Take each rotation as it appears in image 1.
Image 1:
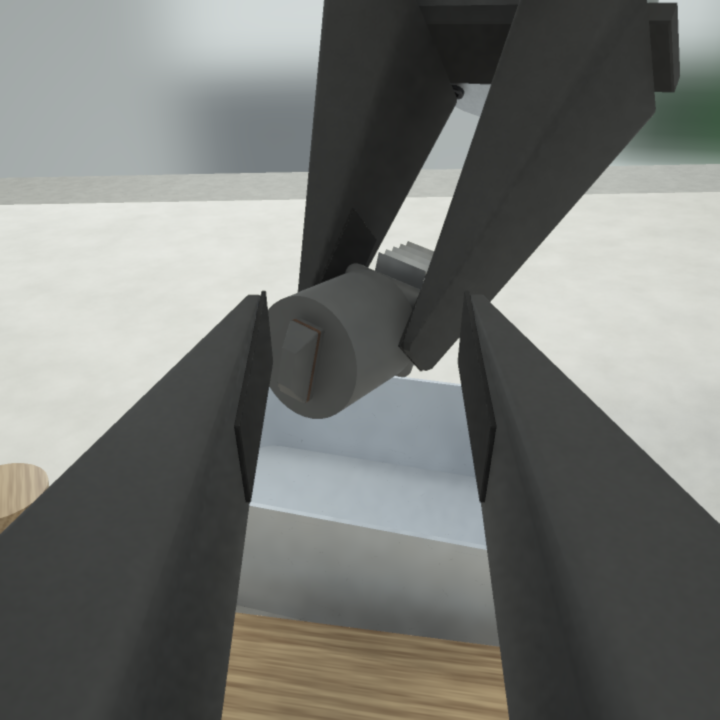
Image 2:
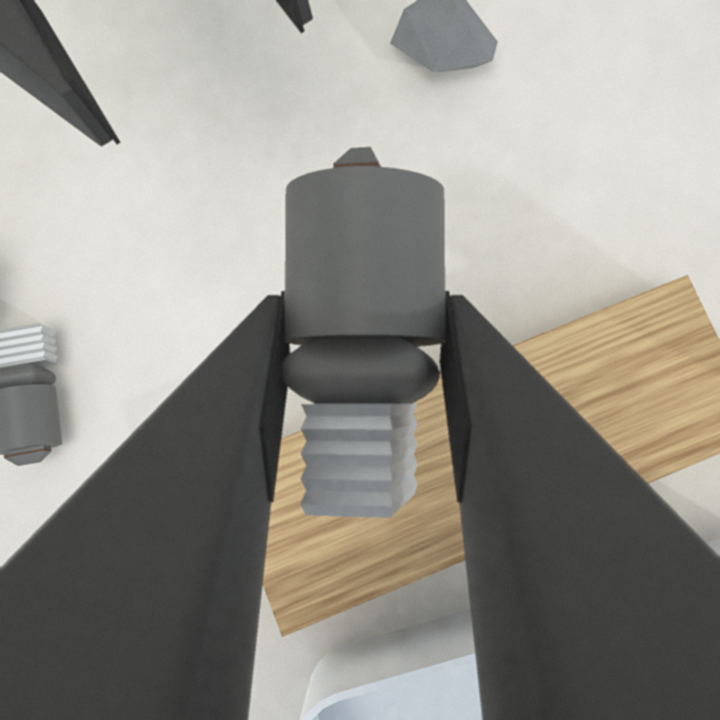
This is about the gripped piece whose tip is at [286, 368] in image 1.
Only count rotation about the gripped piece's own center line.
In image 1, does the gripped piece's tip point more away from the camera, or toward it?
Toward
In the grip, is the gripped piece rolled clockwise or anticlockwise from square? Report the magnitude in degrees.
Clockwise, 11 degrees
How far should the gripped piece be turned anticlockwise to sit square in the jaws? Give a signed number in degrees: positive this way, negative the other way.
11
